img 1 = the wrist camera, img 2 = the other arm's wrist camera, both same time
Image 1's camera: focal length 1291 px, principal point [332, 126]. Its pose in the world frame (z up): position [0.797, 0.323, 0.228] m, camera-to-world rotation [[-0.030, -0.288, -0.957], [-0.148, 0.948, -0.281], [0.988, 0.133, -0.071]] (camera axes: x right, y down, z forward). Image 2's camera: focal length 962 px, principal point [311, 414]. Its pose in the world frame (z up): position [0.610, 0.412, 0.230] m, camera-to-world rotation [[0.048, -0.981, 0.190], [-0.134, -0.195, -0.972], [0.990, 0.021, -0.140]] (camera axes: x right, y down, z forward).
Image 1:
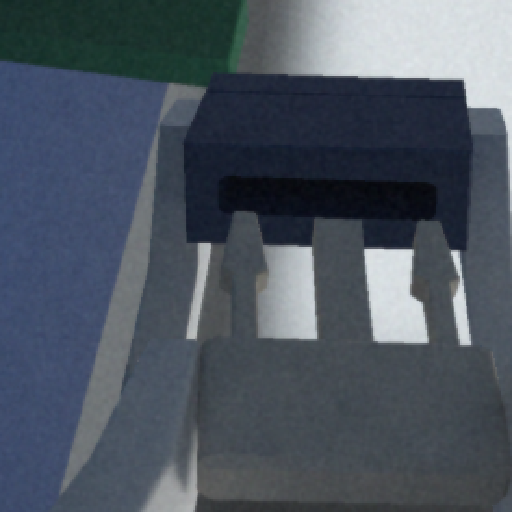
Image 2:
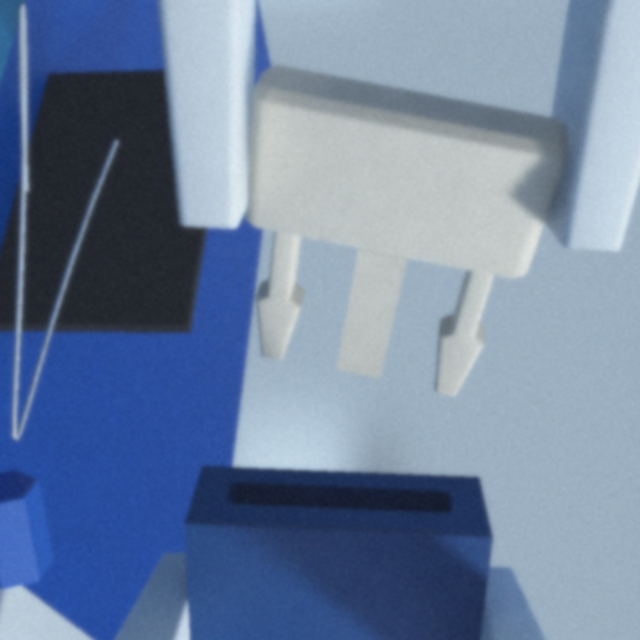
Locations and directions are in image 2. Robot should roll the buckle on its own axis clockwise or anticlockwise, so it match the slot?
anticlockwise
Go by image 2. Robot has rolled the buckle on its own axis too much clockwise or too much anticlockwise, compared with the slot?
clockwise
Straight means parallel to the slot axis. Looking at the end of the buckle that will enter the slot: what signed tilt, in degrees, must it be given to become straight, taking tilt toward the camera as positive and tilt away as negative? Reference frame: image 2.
19.9°
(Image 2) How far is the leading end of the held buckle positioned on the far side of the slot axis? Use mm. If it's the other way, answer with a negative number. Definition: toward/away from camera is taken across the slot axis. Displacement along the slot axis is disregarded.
4
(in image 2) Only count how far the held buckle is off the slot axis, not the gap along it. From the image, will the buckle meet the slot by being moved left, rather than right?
Yes
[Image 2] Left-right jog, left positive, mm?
2 mm
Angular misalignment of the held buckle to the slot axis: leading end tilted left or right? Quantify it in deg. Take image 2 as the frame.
Left, 6.4°
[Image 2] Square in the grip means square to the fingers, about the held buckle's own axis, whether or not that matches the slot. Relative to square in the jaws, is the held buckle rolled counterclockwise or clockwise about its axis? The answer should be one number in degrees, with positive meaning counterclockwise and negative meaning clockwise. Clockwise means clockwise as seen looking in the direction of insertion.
-6.8
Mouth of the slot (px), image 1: [326, 198]
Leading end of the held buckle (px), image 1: [335, 228]
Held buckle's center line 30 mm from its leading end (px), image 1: [352, 429]
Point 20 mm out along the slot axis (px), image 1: [318, 264]
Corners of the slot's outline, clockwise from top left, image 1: [217, 175], [437, 182], [435, 221], [218, 214]
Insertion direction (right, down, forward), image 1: [0.05, -0.35, 0.94]
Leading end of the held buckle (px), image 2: [360, 365]
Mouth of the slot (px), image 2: [339, 497]
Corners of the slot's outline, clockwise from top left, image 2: [230, 481], [449, 490], [453, 513], [225, 503]
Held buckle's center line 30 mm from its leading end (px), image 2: [401, 164]
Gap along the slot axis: 18 mm
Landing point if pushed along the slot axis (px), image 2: [354, 483]
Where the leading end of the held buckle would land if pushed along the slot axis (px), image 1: [342, 173]
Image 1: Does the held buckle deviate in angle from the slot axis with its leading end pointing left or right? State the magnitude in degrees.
Left, 8.2°
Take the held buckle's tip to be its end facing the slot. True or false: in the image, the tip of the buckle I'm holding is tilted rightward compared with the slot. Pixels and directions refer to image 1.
False
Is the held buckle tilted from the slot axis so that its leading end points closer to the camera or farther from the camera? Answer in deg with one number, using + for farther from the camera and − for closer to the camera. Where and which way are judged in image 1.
-19.3
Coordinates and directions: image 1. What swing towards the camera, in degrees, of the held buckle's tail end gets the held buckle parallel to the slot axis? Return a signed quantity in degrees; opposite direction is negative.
19.3
